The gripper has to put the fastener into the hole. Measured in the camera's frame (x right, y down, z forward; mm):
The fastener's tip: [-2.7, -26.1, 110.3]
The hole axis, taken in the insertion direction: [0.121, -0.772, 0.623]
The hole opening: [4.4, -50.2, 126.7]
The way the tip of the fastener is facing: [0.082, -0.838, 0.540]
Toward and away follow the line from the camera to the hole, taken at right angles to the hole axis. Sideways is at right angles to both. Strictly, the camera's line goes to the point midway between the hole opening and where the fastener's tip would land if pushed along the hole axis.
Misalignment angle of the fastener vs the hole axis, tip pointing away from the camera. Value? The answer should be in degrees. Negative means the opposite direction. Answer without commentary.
-6

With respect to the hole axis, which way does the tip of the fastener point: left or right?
left

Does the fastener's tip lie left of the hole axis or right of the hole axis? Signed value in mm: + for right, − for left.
-3.0

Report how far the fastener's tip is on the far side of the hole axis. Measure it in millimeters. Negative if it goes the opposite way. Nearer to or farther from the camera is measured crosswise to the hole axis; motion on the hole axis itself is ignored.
2.9
